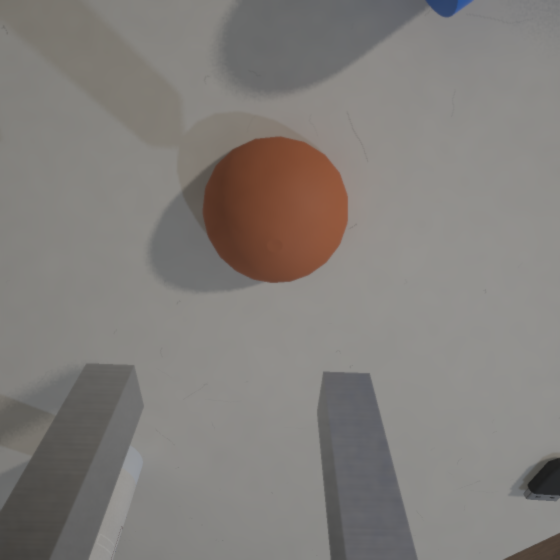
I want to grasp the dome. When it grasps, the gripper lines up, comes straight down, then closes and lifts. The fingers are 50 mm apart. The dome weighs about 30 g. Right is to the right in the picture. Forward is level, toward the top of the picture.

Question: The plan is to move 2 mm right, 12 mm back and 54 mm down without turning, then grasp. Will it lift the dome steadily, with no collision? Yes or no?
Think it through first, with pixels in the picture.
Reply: Open fingertips: (191, 303) and (311, 308)
Their height above the table: 17 mm
Way in: clear.
Between the pads: nothing. They close 4 mm to the side of it.
Answer: No

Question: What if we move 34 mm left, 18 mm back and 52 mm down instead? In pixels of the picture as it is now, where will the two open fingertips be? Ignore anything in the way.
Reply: (106, 316) and (225, 321)

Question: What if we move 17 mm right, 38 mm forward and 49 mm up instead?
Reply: (85, 502) and (522, 513)
